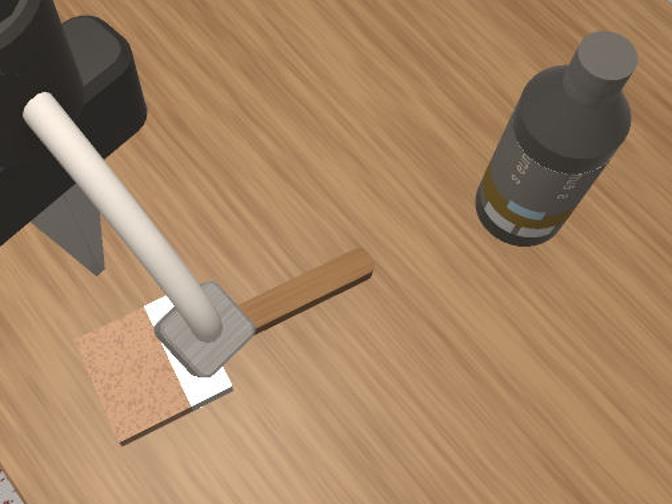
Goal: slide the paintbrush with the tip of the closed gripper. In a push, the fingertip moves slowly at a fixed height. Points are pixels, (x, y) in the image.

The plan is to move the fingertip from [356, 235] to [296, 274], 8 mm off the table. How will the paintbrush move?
It slides along with almost no turn.
